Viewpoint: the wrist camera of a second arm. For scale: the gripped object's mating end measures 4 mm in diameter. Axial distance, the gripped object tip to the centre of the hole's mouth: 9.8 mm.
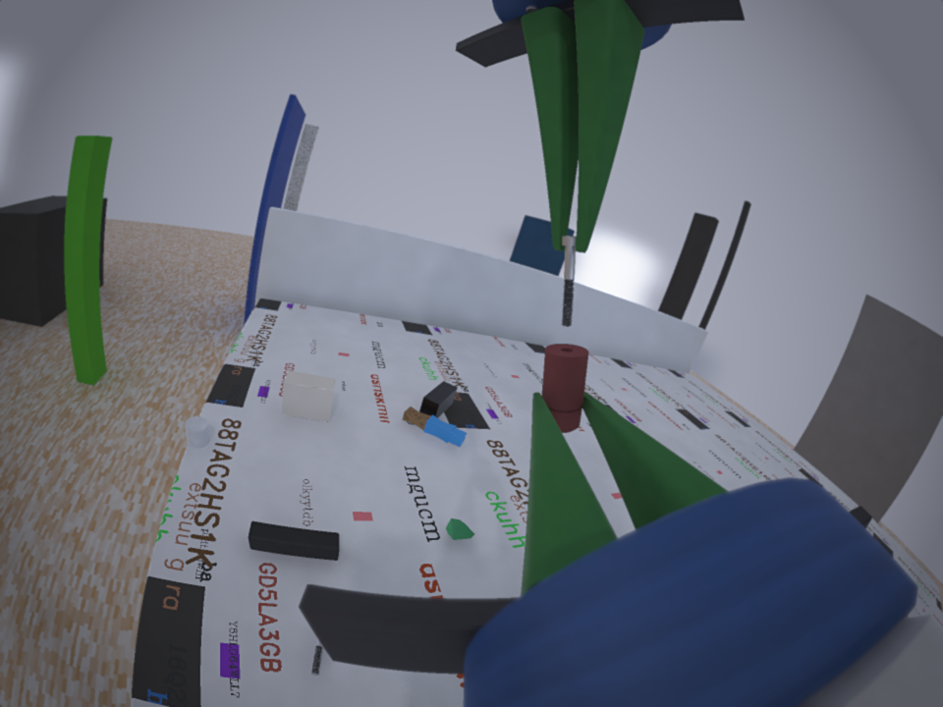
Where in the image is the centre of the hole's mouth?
[567, 350]

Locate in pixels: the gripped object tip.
[566, 325]

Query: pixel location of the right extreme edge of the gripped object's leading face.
[571, 325]

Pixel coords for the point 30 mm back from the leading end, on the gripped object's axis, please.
[570, 241]

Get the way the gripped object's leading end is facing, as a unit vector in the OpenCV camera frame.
[0.00, 0.95, 0.32]

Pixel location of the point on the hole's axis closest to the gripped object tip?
[568, 324]

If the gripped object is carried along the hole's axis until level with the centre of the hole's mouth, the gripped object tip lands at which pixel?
[564, 351]
